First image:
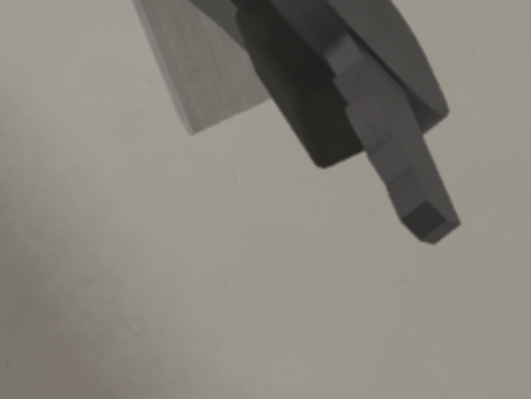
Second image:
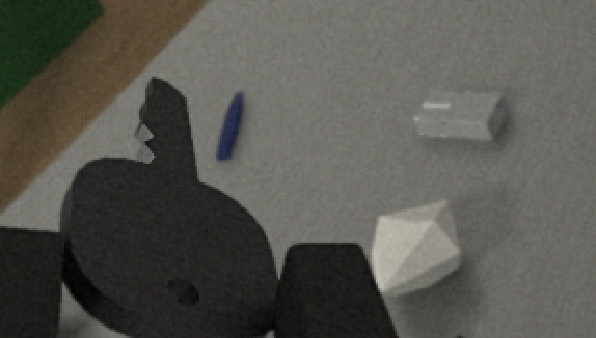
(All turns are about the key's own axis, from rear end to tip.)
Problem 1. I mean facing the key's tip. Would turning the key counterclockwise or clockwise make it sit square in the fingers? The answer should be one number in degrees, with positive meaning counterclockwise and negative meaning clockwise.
-20
